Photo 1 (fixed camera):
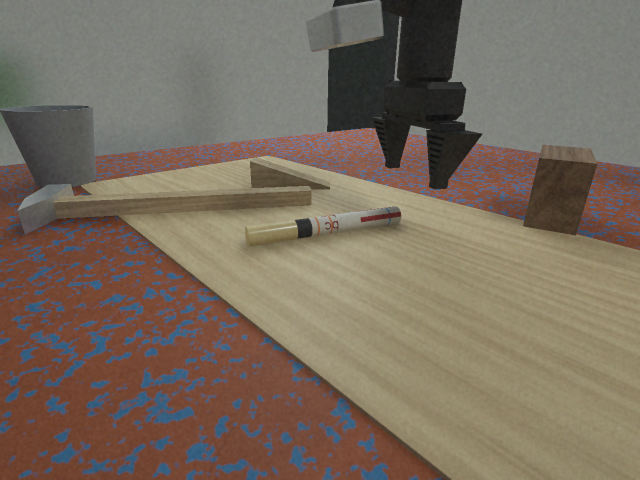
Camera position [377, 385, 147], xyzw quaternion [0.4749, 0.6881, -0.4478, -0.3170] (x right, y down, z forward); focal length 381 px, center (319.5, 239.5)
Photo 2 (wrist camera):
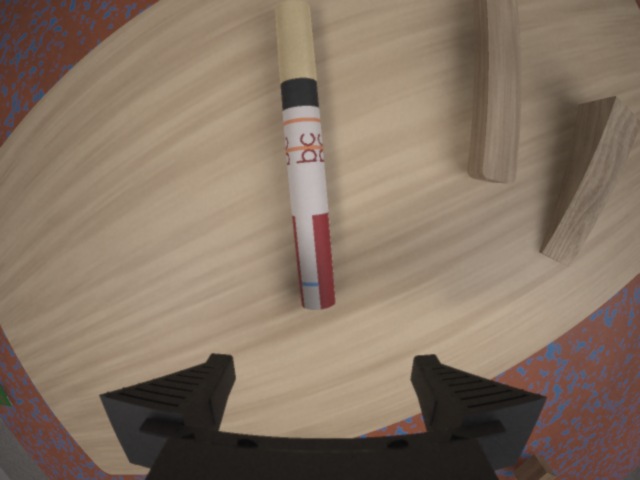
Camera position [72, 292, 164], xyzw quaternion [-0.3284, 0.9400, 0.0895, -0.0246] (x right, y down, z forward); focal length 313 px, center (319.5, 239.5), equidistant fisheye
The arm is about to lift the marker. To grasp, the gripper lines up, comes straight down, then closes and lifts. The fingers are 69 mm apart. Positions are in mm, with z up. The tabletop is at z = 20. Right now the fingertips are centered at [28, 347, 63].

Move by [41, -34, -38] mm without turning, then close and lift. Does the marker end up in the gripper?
Yes

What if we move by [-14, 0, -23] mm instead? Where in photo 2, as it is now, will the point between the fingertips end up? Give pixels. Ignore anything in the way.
[346, 358]

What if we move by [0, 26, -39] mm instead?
[291, 361]

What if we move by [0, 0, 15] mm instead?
[323, 396]

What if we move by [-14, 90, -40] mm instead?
[250, 433]

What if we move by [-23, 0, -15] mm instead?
[363, 378]

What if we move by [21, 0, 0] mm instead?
[278, 342]

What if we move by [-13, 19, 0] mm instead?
[317, 414]
